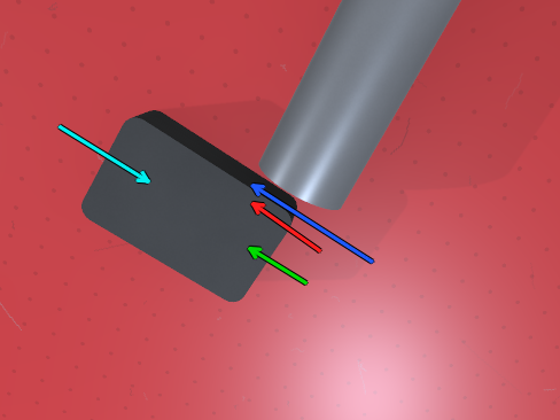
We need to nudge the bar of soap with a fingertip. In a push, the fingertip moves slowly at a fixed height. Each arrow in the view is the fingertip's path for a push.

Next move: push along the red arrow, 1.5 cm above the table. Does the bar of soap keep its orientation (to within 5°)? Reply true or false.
false
